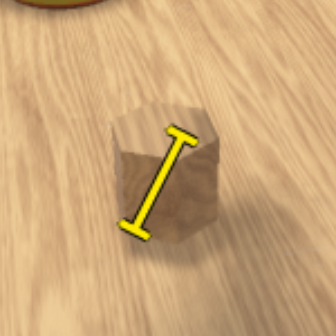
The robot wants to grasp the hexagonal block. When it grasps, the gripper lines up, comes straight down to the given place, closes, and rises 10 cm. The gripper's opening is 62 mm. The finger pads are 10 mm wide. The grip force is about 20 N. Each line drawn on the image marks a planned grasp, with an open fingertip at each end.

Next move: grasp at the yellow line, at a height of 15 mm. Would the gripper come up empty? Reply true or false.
false
